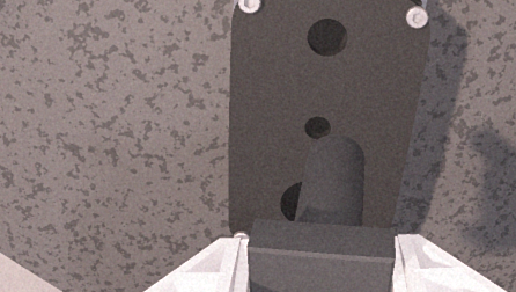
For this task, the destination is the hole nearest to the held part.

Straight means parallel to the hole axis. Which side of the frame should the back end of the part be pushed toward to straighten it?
Right
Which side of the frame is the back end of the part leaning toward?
Left
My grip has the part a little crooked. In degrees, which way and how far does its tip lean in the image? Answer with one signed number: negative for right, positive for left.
-6°
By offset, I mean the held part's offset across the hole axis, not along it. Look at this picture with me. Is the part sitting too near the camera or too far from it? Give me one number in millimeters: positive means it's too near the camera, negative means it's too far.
-5 mm
